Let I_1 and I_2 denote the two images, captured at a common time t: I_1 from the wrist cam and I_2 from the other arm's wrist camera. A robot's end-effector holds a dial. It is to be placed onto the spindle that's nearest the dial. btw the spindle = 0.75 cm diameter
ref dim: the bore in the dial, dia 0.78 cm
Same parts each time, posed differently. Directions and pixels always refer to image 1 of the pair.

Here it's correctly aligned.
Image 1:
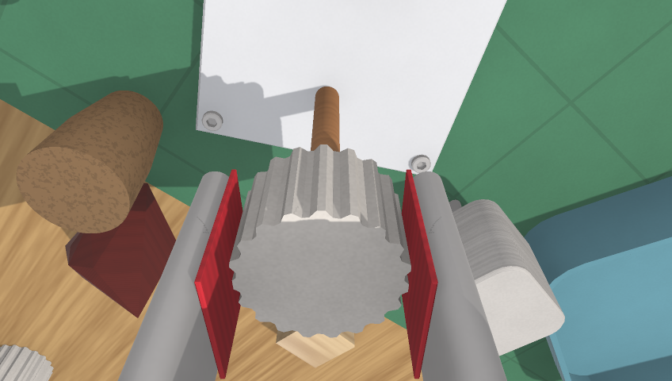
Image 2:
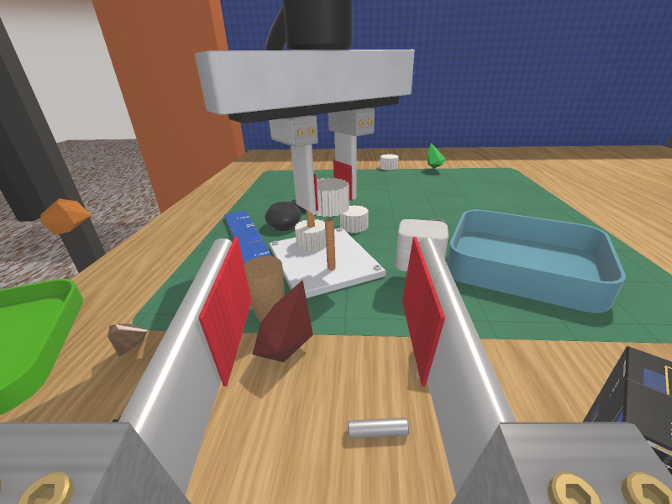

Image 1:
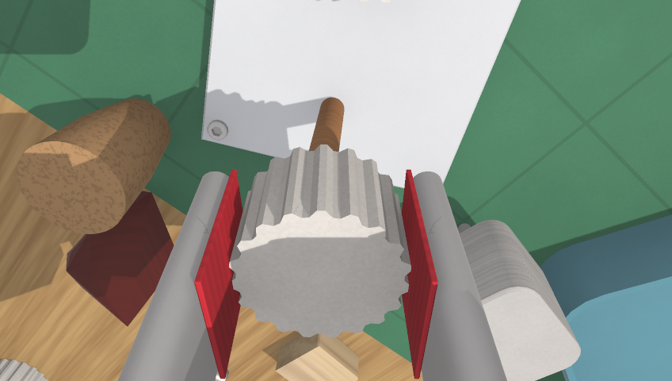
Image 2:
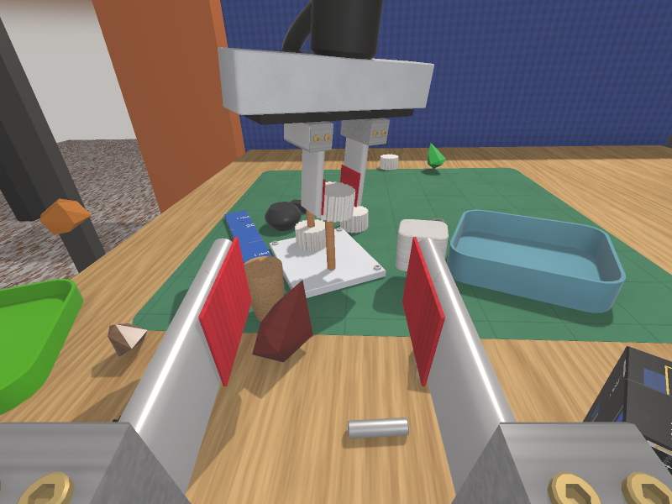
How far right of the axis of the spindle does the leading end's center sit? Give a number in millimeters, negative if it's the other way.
2.2
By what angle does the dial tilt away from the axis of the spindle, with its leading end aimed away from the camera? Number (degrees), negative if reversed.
-5
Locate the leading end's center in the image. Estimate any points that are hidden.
(323, 210)
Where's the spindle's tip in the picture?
(317, 183)
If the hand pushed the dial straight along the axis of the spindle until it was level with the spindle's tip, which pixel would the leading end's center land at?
(325, 194)

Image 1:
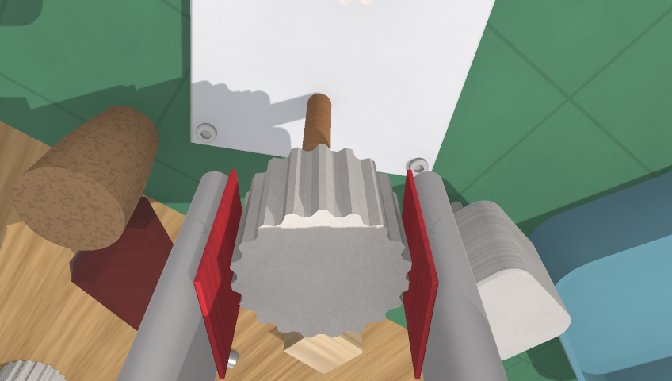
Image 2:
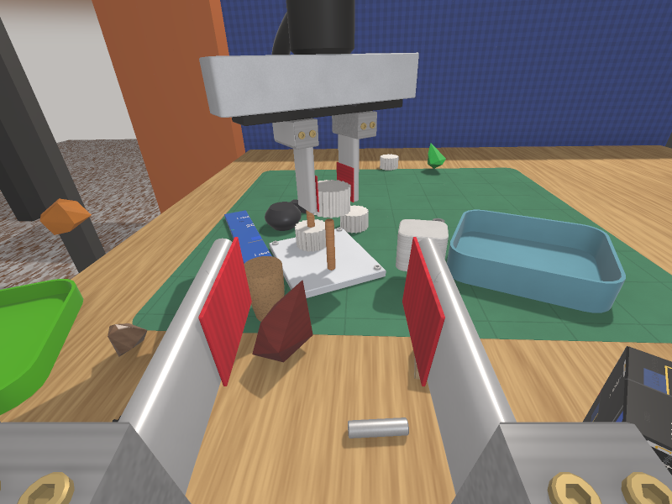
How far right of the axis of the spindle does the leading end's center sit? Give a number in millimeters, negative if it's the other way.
2.0
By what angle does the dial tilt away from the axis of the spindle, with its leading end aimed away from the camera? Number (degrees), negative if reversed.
0
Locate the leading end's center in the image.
(321, 210)
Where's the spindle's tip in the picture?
(313, 193)
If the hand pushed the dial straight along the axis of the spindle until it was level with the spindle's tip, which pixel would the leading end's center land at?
(322, 189)

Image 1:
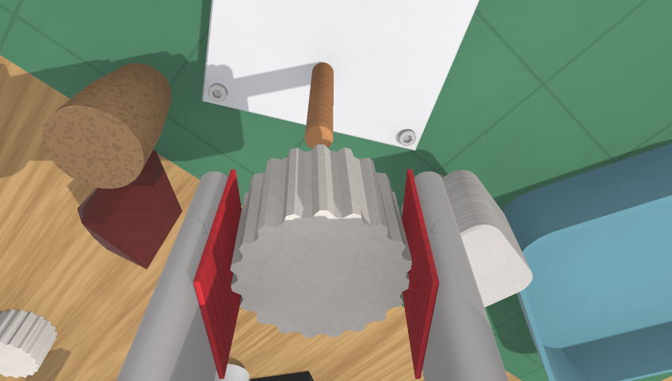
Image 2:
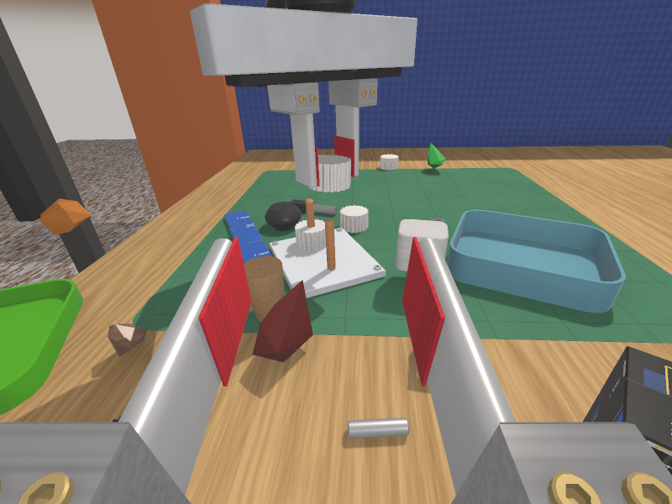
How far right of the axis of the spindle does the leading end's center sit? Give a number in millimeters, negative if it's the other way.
1.2
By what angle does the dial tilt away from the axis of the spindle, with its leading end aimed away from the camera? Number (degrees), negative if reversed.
0
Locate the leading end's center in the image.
(320, 210)
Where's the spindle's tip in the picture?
(318, 140)
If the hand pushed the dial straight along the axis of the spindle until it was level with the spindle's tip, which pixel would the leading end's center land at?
(323, 142)
